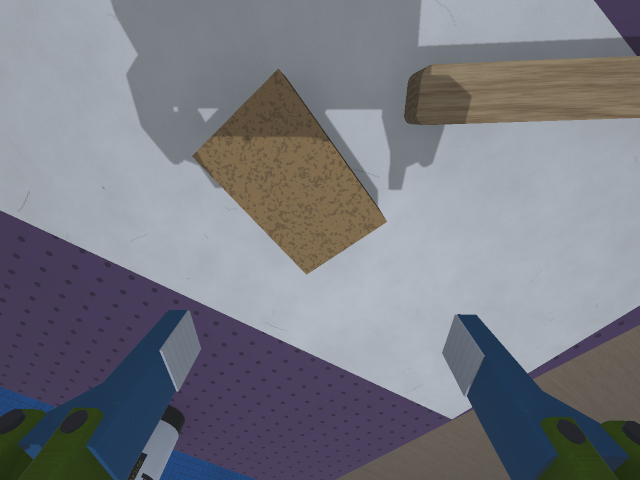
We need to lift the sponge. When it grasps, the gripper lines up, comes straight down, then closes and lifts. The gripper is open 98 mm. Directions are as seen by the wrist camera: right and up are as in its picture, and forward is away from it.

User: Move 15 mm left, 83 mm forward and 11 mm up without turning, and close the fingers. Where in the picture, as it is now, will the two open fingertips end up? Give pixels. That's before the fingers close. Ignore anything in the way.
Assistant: (233, 273) and (367, 275)

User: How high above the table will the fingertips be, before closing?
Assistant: 14 mm

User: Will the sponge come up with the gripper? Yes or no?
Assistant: No
